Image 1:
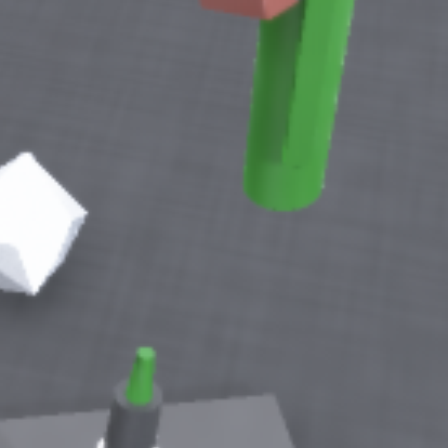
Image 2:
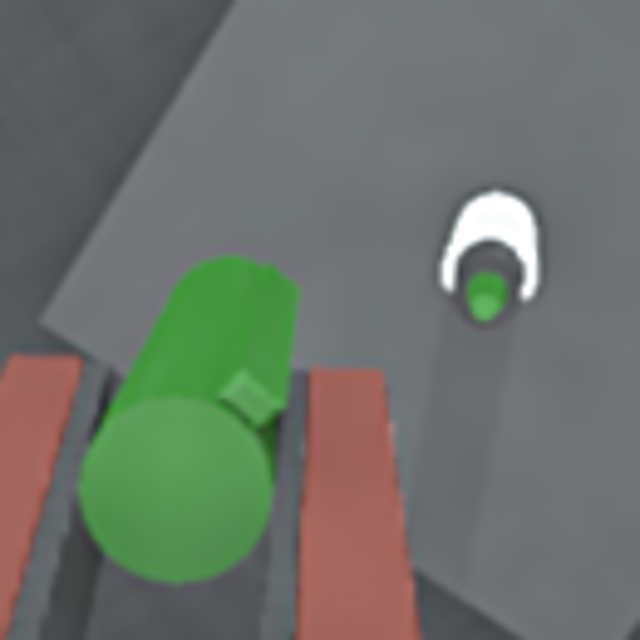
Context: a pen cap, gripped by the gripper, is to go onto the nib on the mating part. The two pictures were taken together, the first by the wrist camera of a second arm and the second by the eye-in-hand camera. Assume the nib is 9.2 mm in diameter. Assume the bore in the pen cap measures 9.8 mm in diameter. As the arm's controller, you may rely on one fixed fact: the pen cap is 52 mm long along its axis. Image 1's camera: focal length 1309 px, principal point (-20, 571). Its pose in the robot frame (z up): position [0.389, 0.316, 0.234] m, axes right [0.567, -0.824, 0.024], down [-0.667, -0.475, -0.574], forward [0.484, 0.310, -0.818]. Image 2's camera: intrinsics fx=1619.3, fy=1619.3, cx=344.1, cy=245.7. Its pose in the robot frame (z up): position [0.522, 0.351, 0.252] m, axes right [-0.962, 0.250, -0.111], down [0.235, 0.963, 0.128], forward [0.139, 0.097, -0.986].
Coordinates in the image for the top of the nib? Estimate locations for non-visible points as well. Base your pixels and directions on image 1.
(146, 352)

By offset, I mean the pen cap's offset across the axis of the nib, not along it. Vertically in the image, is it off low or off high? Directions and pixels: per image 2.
High

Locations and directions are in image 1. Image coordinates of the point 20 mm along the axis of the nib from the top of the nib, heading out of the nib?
(162, 259)

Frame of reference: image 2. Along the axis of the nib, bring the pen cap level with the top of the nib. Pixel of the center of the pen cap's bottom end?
(268, 282)

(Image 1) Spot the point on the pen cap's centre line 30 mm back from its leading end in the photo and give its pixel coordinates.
(305, 14)

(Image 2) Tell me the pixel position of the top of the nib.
(484, 307)

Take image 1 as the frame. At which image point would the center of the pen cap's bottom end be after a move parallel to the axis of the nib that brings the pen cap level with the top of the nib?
(253, 297)

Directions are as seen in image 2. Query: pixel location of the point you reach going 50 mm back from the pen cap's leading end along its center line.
(178, 481)

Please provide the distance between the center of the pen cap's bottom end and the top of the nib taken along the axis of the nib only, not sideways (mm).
23.5 mm

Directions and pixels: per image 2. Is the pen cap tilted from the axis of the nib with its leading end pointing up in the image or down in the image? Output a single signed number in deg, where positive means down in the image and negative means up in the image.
-2

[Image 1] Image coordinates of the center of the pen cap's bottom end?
(282, 185)

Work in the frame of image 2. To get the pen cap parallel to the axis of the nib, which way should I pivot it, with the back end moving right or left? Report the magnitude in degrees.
Left, 7°

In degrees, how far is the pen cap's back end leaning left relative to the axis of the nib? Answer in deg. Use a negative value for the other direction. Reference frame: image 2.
-7

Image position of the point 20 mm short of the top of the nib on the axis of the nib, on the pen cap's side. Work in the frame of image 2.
(479, 341)

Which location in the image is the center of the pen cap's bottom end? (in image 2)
(230, 319)

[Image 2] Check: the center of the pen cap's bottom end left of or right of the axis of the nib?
Left

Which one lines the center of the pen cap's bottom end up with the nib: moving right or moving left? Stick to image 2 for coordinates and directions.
Right

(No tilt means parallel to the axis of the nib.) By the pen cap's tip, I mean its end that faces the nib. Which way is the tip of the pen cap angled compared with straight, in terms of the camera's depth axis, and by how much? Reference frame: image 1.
Away from the camera, 4°

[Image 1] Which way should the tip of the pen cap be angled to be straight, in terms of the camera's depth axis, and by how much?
Toward the camera, 4°
